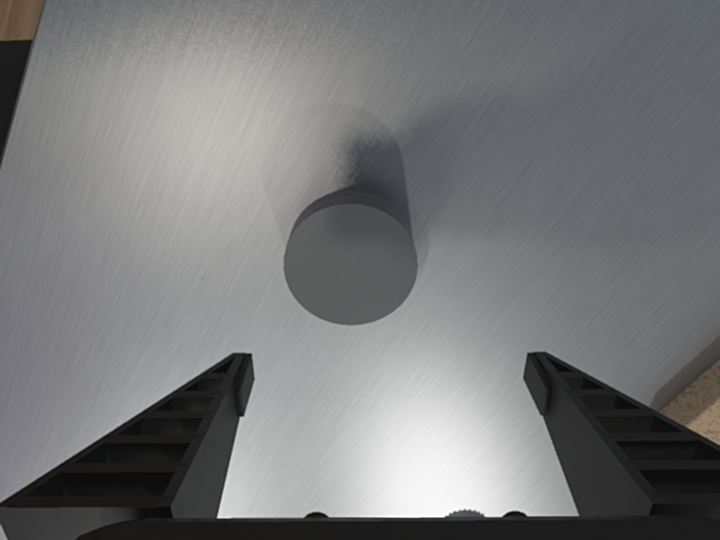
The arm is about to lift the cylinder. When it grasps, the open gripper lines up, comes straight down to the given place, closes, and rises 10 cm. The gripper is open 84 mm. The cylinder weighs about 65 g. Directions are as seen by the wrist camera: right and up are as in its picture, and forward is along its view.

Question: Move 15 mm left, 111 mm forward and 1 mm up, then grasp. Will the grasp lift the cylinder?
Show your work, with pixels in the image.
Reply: Open fingertips: (270, 324) and (428, 323)
Their height above the table: 15 mm
Way in: clear.
The fingers overlap it by 7 mm from their tips.
They only catch its edge, so the first finger pushes it aside.
Answer: No

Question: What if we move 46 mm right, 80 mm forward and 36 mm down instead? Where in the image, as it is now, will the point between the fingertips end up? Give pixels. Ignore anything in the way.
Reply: (478, 409)

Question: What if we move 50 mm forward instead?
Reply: (382, 342)

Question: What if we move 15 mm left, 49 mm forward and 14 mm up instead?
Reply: (346, 307)

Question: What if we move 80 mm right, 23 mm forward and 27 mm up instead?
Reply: (610, 278)

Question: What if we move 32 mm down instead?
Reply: (389, 469)

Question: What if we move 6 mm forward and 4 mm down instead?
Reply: (388, 375)

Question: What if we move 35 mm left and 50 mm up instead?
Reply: (276, 203)

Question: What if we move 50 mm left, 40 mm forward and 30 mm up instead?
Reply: (255, 269)
